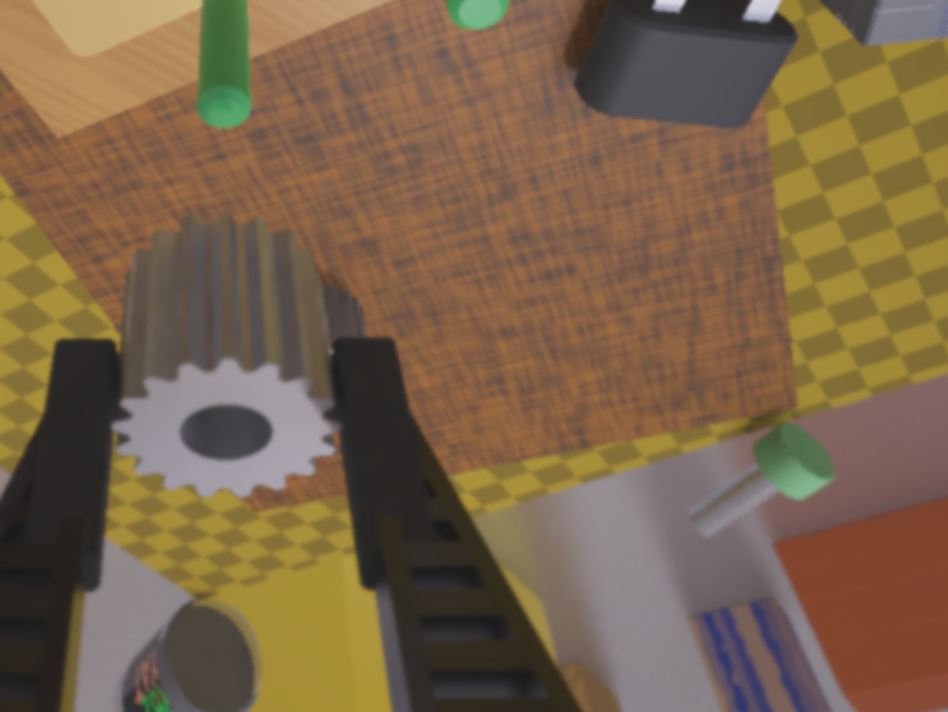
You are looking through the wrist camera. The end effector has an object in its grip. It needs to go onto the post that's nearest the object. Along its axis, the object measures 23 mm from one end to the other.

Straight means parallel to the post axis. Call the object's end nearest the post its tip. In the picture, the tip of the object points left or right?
left

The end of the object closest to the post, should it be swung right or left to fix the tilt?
It should be swung right.

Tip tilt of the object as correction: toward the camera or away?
As correction, the tip should be tilted 2° toward the camera.

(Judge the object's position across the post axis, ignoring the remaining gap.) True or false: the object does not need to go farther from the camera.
True
